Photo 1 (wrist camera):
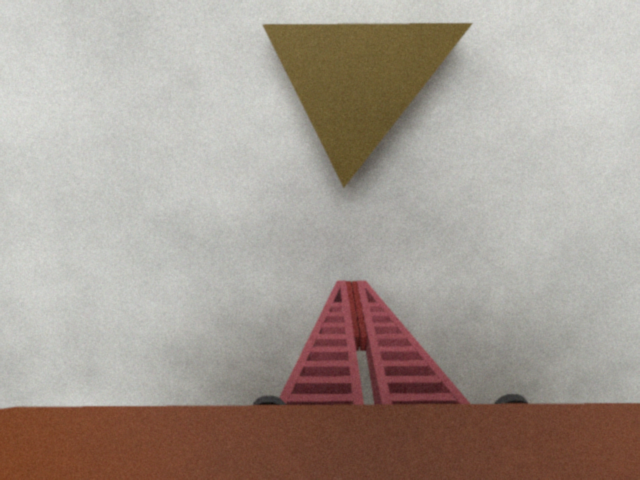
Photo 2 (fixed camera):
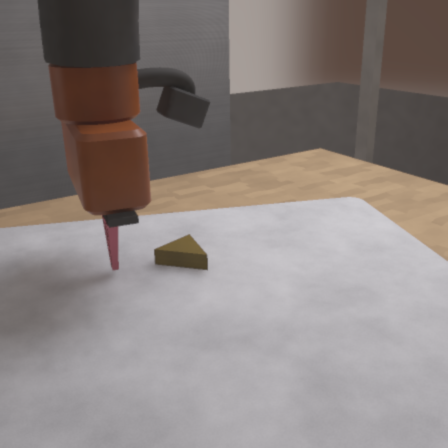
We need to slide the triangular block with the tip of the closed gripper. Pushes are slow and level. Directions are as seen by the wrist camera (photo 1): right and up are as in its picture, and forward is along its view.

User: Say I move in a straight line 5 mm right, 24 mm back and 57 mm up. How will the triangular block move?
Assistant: It slides along with almost no turn.
